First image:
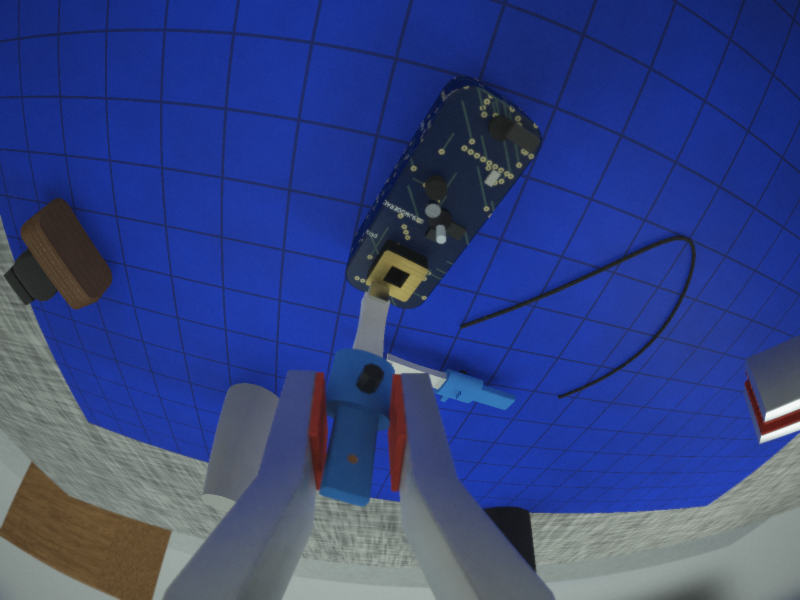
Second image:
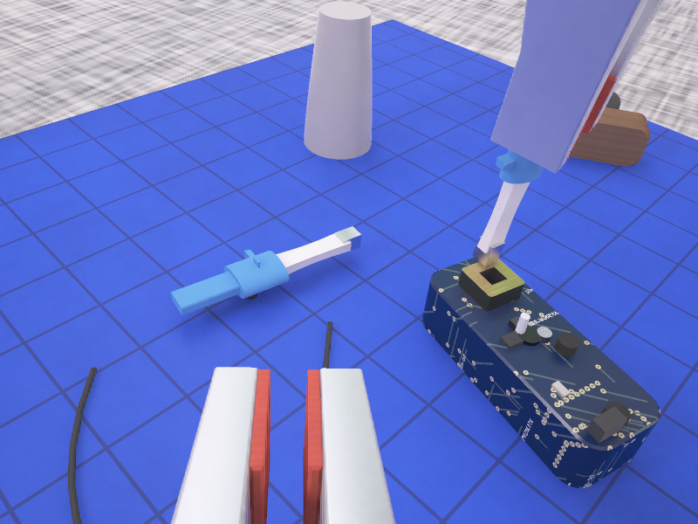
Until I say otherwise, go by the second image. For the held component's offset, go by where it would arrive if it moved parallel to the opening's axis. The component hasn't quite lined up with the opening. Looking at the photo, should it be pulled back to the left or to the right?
It should be pulled back to the right.
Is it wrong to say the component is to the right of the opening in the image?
Yes
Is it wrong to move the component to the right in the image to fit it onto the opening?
No
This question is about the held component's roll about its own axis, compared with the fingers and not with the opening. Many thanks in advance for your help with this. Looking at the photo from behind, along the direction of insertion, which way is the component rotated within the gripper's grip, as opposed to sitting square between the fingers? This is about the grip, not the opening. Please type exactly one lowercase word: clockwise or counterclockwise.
clockwise
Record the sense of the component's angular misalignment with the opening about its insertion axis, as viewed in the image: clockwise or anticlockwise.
anticlockwise
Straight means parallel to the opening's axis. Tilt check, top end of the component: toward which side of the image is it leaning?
Right
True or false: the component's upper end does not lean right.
false
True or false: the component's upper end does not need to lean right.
true
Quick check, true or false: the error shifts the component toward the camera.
False
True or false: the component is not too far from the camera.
False
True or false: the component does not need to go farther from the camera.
True
